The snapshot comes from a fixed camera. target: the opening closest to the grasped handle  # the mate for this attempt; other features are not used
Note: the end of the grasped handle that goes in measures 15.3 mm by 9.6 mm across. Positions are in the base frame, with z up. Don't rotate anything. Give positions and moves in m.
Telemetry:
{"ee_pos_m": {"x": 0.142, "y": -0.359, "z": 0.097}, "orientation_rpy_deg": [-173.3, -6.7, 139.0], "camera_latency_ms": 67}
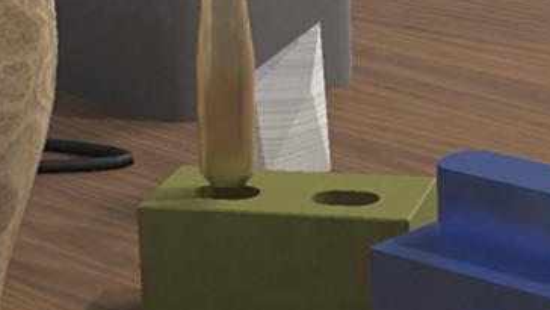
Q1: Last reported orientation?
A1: [-173.3, -6.7, 139.0]
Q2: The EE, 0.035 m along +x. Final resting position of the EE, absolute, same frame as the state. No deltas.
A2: {"x": 0.177, "y": -0.359, "z": 0.097}
